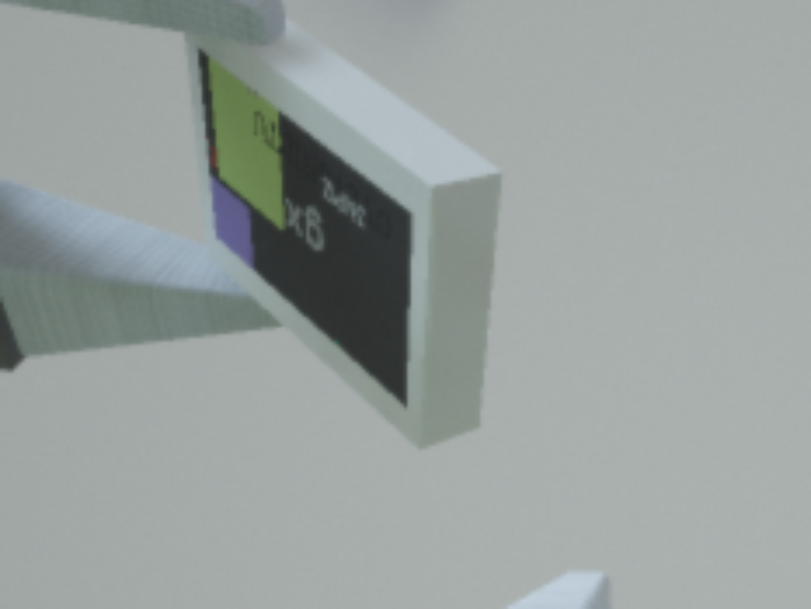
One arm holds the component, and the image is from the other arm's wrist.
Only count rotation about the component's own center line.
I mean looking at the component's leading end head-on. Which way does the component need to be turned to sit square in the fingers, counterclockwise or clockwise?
Counterclockwise
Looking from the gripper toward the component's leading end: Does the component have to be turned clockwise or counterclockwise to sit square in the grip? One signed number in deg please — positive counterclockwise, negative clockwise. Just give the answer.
-4.9
